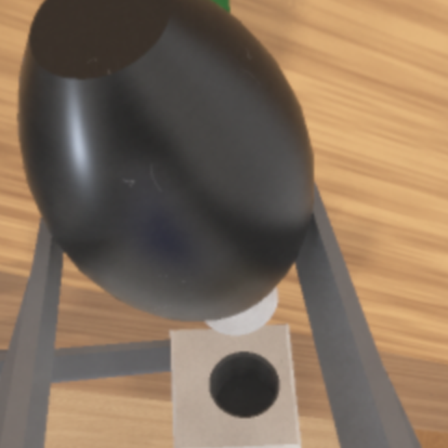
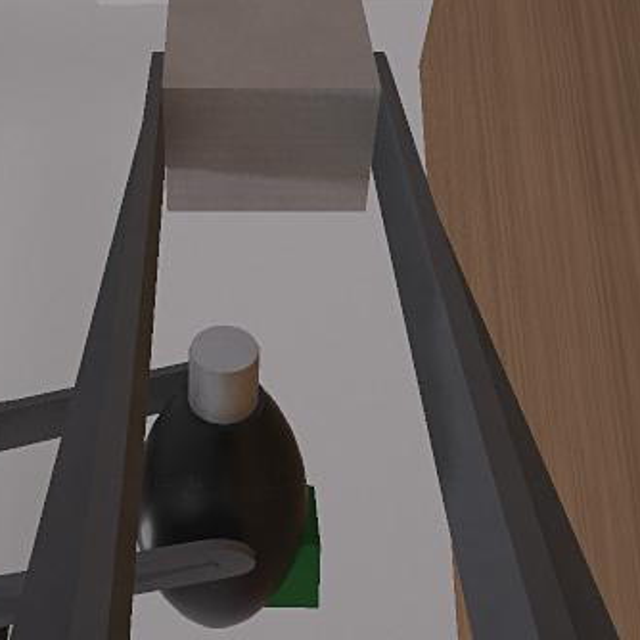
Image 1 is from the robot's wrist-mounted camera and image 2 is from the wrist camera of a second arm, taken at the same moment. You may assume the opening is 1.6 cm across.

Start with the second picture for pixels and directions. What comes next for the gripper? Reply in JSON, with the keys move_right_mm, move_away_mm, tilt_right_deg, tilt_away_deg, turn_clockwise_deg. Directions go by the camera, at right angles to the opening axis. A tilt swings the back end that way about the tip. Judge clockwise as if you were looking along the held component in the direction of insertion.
{"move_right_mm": 6.9, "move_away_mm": 0.3, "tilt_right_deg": 1, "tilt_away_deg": 11, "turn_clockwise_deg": 0}
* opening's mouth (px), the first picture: (244, 384)
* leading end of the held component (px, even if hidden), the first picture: (238, 299)
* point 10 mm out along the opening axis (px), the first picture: (243, 368)
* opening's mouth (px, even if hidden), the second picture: (263, 143)
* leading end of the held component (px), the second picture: (224, 348)
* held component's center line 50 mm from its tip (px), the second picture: (219, 506)
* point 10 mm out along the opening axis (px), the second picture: (261, 183)
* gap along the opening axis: 60 mm
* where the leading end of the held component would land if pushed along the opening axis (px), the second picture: (225, 144)
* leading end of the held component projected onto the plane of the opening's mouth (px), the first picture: (245, 410)
